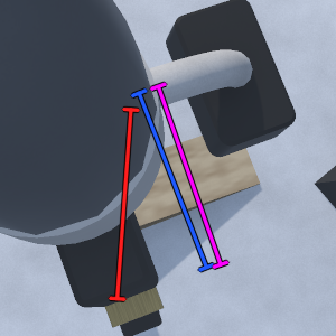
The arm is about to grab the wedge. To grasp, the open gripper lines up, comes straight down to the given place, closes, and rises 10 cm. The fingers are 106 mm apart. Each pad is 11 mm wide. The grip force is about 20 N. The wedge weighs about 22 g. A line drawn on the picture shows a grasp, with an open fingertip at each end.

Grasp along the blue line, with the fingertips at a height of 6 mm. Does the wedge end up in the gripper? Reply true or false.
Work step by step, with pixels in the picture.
Open fingertips: (139, 93) and (206, 267)
Way in: clear.
The fingers overlap it by 11 mm from their tips.
Width at the pads: 36 mm
Once gripped, the pads press on it head-on.
Weight: about 22 g
Center of mass: (170, 182), 1 mm horizontally from the middle of where it's gripped
The pads can hold that.
Answer: true
